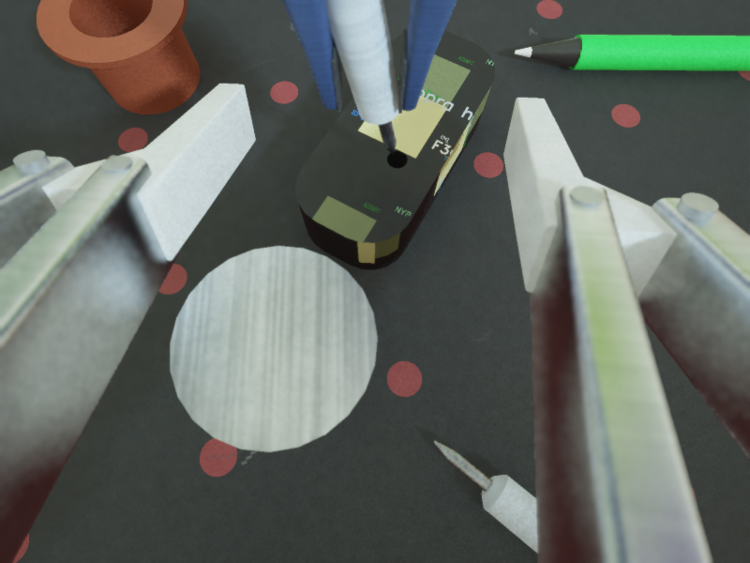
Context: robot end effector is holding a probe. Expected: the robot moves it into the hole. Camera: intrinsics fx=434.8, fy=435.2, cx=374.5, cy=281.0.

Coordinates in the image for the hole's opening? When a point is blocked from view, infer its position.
[397, 159]

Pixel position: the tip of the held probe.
[392, 154]

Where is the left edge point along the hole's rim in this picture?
[386, 158]

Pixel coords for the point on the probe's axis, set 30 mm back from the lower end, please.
[367, 59]

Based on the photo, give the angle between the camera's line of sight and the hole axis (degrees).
35°

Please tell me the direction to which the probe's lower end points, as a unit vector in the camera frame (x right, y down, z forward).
[0.19, 0.29, 0.94]

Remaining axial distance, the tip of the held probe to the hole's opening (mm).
7.0 mm

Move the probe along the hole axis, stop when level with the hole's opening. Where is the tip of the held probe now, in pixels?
[391, 170]

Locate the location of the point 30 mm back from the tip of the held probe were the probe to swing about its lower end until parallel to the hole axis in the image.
[400, 53]

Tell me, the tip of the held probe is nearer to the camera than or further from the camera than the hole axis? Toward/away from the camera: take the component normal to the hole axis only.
nearer

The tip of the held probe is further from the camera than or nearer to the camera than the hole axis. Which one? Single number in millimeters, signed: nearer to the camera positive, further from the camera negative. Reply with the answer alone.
3.4

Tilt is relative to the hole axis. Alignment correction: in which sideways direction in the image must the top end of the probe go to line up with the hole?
Right

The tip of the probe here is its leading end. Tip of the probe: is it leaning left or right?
Right.

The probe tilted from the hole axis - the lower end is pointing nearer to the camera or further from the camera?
further

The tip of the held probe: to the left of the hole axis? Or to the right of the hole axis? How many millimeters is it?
left, 1.2 mm

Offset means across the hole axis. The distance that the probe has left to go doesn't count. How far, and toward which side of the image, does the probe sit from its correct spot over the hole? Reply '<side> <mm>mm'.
left 1.2mm

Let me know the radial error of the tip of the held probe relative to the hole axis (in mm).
3.6 mm
